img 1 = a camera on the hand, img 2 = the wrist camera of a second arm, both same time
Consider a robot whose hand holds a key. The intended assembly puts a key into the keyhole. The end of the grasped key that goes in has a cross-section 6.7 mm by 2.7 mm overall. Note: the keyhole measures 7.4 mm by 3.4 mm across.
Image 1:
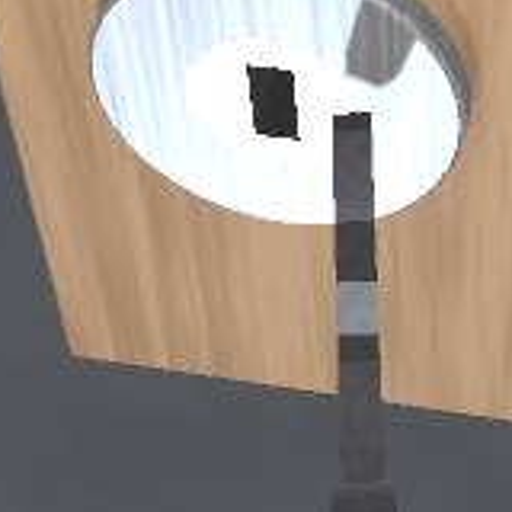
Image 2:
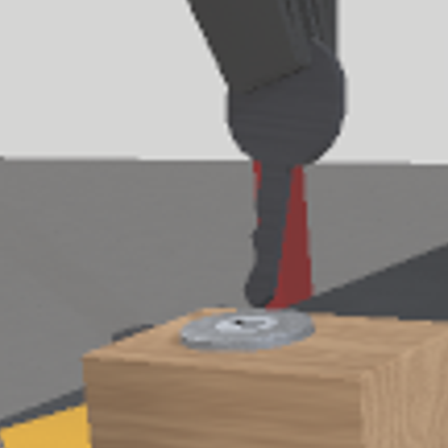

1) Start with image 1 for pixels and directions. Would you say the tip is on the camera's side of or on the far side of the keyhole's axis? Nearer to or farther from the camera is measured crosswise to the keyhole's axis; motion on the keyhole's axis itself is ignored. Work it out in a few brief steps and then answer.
Image 1: tip at [351, 121], keyhole at [273, 102]
Image 2: tip at [257, 307], keyhole at [246, 324]
Let g be the gap along the axis, d the offset away from image 1's camera, and s the offset to the right in image 1
s ≈ 5.6 mm
In image 1 it looks -0.4 mm out along the axis: 0.76 g + 0.65 d - 0.02 s = -0.4
In image 2 it looks 3.3 mm out along the axis: 0.98 g - 0.17 d + 0.14 s = 3.3
Solving: g = 2.1 mm, d = -2.9 mm
Answer: camera's side
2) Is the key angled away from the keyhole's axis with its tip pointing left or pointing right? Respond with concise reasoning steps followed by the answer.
Tip at [351, 121]
20 mm back along its center line: [359, 374]
If it were straight, that would be at [286, 353]
The difference has a component of 76.2 px right
At about 15.58 px/mm, that's 76.2 / 15.58 = 4.9 mm
Its tail end leans asin(4.9 / 20) = 14° that way, so its tip points left
Answer: left
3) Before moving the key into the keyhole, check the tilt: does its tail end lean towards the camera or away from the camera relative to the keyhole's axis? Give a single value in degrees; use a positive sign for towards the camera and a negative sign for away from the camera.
-3
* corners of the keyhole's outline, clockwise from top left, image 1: [245, 63], [293, 69], [300, 140], [254, 134]
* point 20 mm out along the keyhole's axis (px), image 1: [204, 327]
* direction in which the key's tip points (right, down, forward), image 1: [-0.01, -0.88, 0.47]
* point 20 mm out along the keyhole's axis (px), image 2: [238, 228]
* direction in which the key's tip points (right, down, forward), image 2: [-0.14, 0.99, 0.02]
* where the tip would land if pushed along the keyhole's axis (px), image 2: [257, 317]
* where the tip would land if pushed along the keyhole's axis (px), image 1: [357, 99]
